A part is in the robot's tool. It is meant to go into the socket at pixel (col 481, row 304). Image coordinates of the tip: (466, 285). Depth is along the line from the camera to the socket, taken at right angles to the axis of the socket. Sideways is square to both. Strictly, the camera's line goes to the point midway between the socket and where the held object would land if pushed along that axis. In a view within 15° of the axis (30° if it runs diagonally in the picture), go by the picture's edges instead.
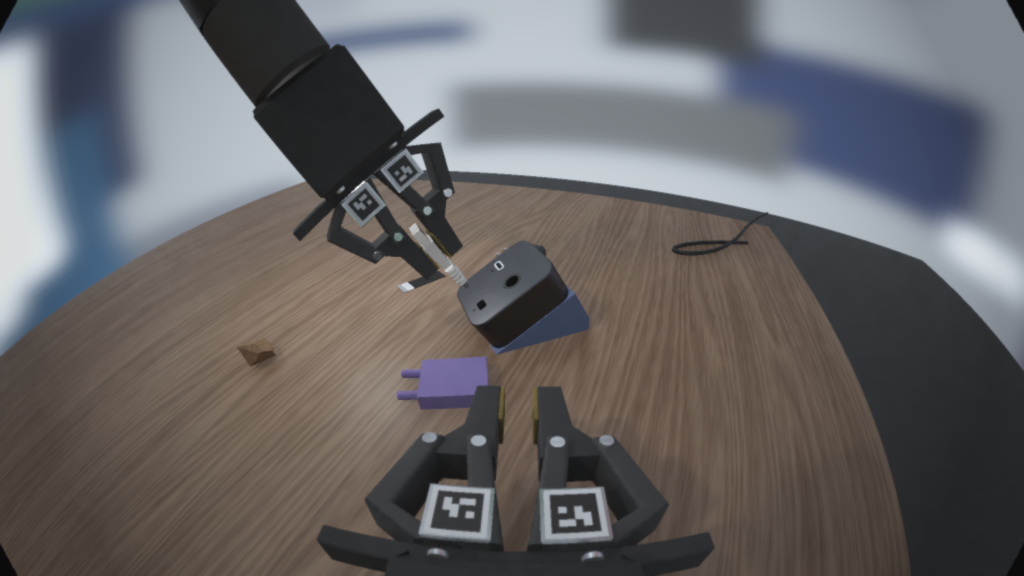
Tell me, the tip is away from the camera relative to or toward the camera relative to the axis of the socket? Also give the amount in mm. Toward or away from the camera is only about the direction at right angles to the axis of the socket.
away, 13.2 mm

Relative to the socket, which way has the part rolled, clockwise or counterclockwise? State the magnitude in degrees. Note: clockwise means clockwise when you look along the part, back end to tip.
Can't tell exactly from this view: somewhere between 4 degrees clockwise and 30 degrees counterclockwise. A closer look or another angle would help.

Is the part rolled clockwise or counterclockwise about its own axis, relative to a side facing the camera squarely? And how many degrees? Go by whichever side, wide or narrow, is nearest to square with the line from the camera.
Can't tell exactly from this view: probably between 28 degrees clockwise and 5 degrees counterclockwise. I'd look again from closer, or from another side.

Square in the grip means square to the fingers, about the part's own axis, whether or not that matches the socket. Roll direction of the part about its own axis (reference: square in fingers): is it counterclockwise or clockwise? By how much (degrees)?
Can't tell exactly from this view: probably between 21 degrees clockwise and 13 degrees counterclockwise. I'd look again from closer, or from another side.
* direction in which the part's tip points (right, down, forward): [0.52, 0.62, 0.59]
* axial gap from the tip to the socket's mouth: 9.7 mm
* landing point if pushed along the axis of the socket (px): (474, 295)
